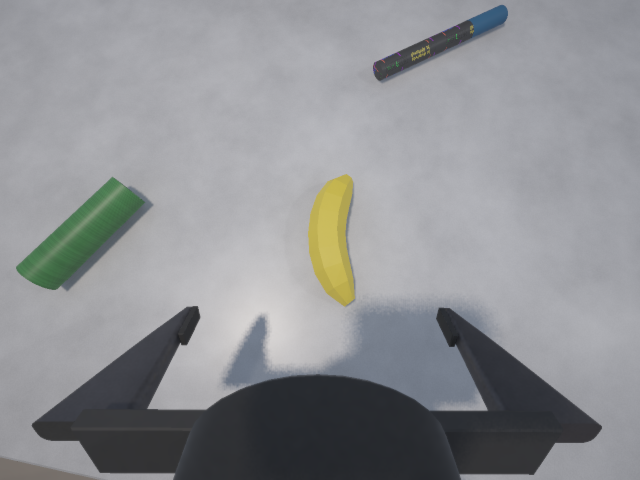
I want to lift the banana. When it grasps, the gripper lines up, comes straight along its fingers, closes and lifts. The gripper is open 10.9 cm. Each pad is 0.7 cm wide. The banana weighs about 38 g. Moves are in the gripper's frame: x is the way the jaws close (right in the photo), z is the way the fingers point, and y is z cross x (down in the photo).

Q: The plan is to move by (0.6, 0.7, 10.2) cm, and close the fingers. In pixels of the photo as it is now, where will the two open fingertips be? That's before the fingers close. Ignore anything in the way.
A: (254, 226) and (397, 227)

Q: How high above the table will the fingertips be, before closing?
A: 0.9 cm

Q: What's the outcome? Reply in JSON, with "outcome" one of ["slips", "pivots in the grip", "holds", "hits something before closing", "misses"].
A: {"outcome": "holds"}

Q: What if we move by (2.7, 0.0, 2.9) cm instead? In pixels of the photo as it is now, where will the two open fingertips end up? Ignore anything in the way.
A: (267, 274) and (468, 275)

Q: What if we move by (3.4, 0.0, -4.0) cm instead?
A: (260, 389) and (573, 391)

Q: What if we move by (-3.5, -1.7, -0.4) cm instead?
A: (106, 285) and (365, 287)

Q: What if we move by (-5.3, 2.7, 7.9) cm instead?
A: (170, 264) and (320, 265)
